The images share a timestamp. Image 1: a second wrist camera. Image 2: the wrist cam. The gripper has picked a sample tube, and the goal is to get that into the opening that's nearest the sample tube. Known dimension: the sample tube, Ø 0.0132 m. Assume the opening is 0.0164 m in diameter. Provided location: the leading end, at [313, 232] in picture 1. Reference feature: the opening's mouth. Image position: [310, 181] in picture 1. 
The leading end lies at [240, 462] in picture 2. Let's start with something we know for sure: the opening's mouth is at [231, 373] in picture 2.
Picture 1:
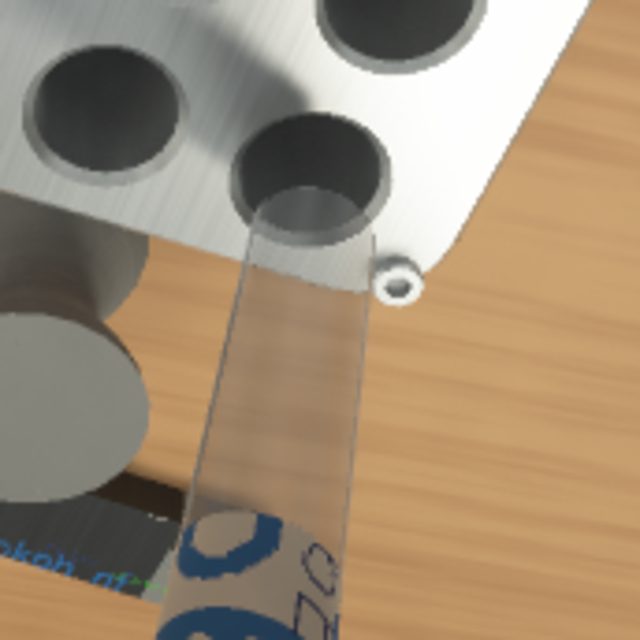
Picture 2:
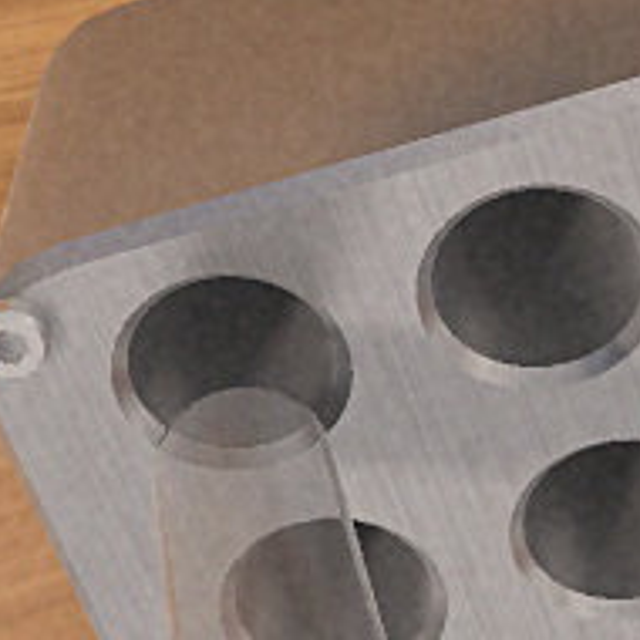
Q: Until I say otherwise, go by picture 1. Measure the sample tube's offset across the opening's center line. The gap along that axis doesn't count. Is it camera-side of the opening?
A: Yes.

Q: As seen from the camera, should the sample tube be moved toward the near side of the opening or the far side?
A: far

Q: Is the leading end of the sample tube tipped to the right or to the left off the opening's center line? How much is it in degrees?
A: 12.7° right
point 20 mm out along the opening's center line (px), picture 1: [333, 302]
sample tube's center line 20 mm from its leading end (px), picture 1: [291, 370]
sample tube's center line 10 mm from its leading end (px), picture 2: [256, 542]
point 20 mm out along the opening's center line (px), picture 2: [217, 562]
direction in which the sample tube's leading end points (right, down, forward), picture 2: [-0.16, -0.24, 0.96]
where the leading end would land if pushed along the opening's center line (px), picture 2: [246, 373]
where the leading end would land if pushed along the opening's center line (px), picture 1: [303, 176]

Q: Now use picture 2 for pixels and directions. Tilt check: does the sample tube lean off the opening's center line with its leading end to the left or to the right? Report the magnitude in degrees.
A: 8.4° left

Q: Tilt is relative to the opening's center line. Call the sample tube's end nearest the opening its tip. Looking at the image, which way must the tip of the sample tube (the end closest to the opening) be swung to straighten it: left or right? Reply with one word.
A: right
